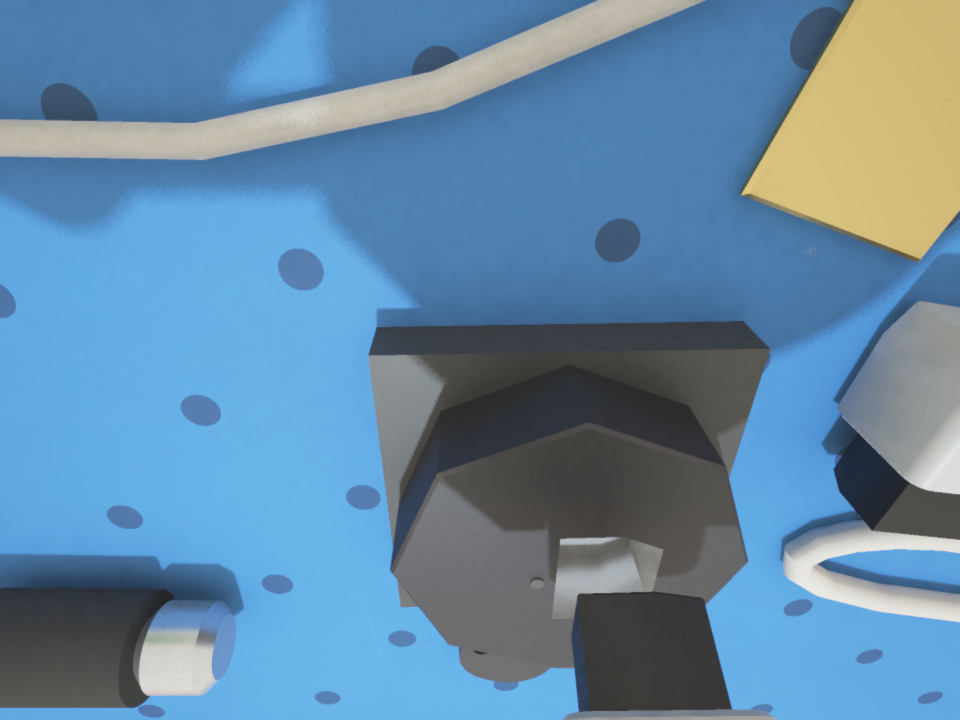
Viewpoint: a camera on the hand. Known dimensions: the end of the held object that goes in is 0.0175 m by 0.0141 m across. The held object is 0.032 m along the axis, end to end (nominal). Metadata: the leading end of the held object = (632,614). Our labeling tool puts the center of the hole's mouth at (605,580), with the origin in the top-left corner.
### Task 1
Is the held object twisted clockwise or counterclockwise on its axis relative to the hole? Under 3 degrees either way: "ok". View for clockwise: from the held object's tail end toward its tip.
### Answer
Counterclockwise
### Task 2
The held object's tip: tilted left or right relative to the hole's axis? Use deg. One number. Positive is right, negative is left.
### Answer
+7
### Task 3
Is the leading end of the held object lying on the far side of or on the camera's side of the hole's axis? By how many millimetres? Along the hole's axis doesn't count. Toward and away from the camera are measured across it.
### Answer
7.8 mm to the camera's side
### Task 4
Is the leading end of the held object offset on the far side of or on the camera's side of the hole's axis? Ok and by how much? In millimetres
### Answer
7.8 mm to the camera's side
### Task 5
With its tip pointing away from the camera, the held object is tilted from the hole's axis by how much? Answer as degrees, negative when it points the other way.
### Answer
-17
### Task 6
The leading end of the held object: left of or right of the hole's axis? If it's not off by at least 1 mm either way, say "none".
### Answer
Right
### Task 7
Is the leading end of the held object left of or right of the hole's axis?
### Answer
Right
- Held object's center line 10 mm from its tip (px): (649,712)
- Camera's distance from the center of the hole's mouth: 8.7 cm
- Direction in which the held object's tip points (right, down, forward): [0.00, -0.76, 0.65]
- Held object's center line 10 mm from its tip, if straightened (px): (658,702)
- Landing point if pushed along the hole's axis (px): (611,542)
